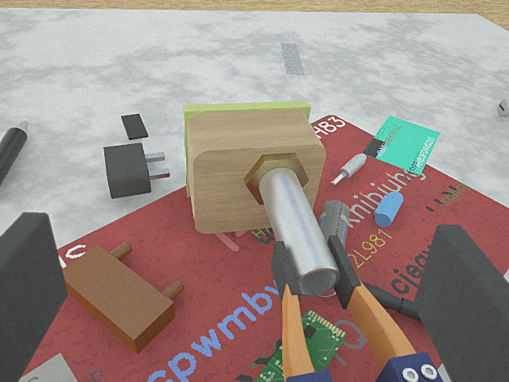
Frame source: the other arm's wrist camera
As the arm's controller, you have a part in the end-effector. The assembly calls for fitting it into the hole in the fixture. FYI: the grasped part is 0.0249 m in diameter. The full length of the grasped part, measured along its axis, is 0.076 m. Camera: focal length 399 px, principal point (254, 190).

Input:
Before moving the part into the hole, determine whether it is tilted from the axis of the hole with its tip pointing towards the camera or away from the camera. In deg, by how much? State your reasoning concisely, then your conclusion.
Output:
Tip at (278, 182)
50 mm back along its center line: (301, 242)
If it were straight, that would be at (301, 242)
The difference has a component of 0.0 px away from the camera
At about 1.14 px/mm, that's 0.0 / 1.14 = 0.0 mm
Its rear end leans asin(0.0 / 50) = 0° that way
Answer: 0 deg

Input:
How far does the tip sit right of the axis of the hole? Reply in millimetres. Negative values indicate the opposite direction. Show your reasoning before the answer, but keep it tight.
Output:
Tip at (278, 182), hole at (277, 182)
Gap along the axis ≈ 0.2 mm
Pushed straight in, it lands at (277, 182)
Its miss has a component of 0.0 px right
Scale that way ≈ 1.59 px/mm
Offset = 0.0 / 1.59 = 0.0 mm
Answer: 0.0
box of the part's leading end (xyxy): [258, 167, 296, 197]
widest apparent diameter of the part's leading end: 39 px
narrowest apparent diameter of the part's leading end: 28 px
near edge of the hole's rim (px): (272, 168)
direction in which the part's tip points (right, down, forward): [-0.21, -0.66, 0.72]
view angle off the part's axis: 44 deg
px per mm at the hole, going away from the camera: 1.1
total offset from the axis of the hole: 0.0 mm
